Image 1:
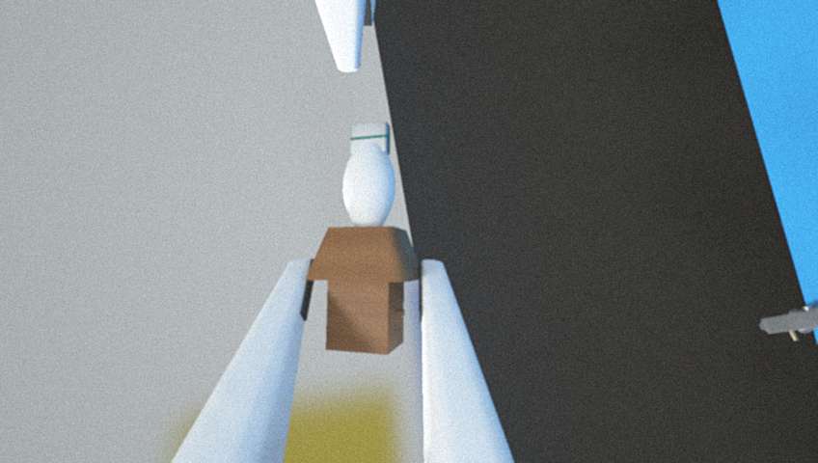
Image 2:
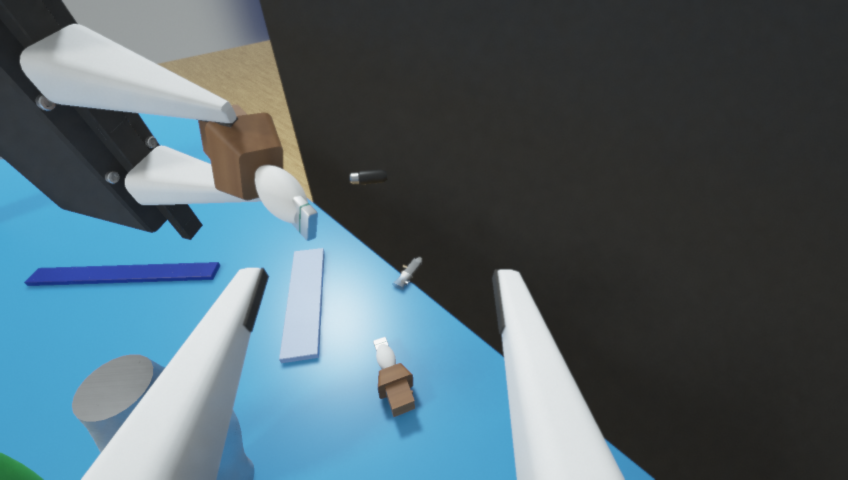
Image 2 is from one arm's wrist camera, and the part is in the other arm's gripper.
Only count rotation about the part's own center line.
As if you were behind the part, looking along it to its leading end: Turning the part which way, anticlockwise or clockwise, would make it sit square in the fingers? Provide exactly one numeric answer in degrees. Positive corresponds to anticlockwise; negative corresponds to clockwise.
-16
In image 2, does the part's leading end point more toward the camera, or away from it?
Toward
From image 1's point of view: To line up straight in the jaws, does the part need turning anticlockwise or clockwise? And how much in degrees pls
16° clockwise
